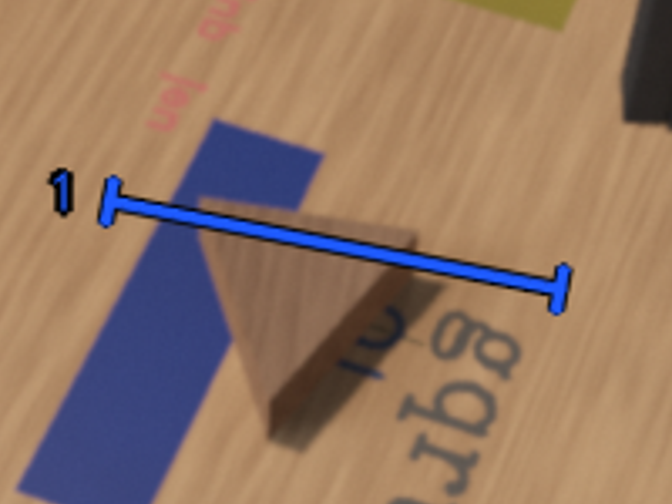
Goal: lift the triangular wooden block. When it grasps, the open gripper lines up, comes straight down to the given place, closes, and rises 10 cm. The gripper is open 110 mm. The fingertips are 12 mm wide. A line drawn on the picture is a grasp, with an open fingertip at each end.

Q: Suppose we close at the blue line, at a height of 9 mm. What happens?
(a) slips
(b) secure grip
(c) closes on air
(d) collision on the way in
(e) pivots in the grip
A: b
